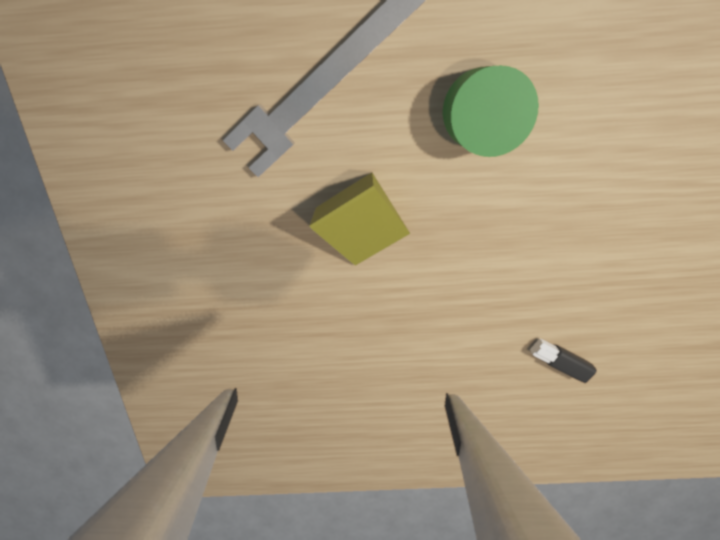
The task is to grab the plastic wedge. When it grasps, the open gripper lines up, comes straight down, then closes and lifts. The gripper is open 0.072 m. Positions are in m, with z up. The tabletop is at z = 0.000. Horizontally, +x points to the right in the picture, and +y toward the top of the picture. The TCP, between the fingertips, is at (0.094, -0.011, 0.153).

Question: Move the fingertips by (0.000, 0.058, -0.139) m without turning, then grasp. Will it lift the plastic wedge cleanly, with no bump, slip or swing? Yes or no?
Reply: No

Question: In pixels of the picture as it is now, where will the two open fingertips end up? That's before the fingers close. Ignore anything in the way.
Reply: (289, 156) and (411, 159)

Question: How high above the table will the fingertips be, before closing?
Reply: 0.014 m
